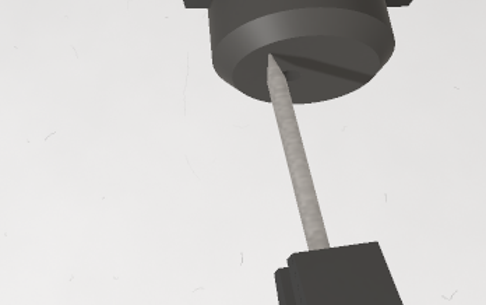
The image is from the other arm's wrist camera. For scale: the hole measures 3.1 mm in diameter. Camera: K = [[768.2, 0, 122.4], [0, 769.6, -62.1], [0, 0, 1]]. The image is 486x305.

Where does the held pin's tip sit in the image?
[269, 54]

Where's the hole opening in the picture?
[289, 76]

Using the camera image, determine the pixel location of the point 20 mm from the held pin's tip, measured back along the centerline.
[311, 216]

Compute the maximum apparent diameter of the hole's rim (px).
24 px

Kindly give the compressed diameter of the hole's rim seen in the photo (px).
11 px

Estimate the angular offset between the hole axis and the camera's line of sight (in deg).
63°

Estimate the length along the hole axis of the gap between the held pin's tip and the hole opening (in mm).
0.2 mm

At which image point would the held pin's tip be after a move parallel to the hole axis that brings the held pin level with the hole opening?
[269, 53]

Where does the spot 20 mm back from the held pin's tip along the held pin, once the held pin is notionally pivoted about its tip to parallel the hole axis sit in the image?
[291, 213]

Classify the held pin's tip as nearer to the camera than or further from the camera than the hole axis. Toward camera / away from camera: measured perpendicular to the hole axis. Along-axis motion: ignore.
nearer

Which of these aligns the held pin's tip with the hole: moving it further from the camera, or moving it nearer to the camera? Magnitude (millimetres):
further, 6.8 mm

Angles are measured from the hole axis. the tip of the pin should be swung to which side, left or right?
right

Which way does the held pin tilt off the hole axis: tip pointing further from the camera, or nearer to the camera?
nearer

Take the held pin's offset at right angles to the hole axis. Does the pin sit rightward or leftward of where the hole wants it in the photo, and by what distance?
Leftward, 2.1 mm

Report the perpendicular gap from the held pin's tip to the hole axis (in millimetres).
7.1 mm
